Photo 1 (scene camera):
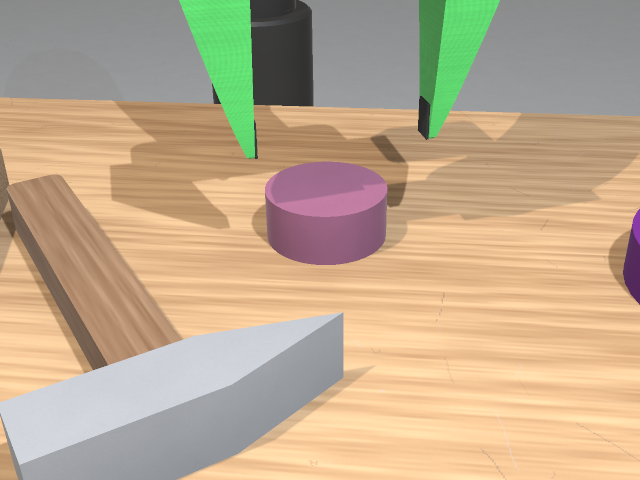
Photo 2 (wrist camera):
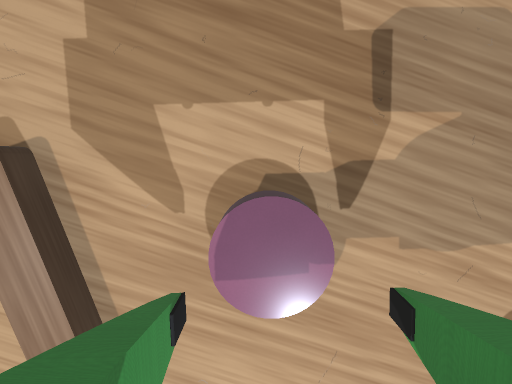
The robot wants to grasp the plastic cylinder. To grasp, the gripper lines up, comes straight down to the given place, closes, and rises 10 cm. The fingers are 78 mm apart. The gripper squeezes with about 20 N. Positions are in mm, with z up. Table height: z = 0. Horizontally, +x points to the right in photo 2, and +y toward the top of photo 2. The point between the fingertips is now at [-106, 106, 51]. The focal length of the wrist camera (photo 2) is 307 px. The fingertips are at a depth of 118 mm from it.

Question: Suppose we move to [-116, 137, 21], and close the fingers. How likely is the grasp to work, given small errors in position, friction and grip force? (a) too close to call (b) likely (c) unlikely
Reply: a

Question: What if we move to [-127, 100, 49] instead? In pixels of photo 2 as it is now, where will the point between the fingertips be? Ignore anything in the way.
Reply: [233, 314]

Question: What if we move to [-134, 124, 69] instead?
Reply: [205, 276]

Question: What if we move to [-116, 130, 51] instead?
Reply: [262, 241]

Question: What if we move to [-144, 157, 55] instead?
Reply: [182, 168]
